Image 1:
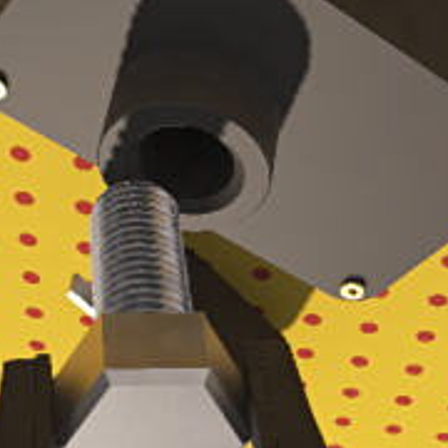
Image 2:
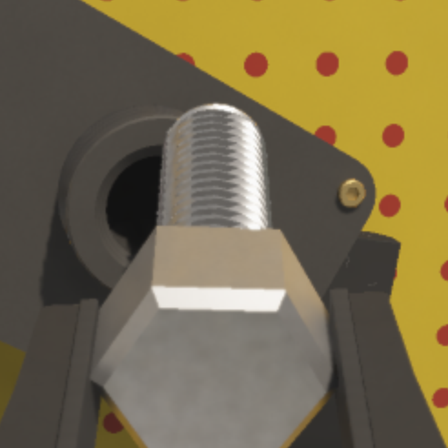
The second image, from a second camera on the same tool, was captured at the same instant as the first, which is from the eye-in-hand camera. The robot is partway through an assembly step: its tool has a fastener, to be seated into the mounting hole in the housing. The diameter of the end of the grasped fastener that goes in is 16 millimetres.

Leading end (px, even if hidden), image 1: (134, 217)
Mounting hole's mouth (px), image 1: (183, 171)
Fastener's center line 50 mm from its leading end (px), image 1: (150, 395)
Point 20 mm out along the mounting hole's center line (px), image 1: (165, 260)
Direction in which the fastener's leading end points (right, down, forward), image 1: [-0.08, -0.67, 0.74]
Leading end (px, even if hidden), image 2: (214, 148)
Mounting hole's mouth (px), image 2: (161, 211)
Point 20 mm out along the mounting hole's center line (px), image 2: (185, 240)
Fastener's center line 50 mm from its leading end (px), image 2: (214, 332)
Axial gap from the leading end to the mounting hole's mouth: 3 mm
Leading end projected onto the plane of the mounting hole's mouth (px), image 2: (210, 146)
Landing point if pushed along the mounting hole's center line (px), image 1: (137, 206)
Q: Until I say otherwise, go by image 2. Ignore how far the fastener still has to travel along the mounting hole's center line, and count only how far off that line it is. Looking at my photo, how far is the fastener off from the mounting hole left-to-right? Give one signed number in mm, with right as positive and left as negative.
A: +8 mm
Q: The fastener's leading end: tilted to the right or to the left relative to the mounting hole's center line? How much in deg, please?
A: Right, 12°
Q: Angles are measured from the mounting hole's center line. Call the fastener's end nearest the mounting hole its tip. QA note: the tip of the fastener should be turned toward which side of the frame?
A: Left
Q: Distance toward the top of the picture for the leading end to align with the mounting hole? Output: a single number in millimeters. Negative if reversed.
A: -10
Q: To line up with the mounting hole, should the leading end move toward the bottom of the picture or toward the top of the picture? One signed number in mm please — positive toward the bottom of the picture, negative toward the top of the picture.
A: 10
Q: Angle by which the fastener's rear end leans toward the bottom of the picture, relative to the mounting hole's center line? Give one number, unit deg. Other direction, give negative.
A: 17
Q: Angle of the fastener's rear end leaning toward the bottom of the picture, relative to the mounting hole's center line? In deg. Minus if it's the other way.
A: 17
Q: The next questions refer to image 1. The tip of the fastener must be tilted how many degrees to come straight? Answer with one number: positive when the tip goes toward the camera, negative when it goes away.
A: +18°
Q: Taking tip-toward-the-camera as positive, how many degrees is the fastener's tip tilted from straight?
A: -18 degrees
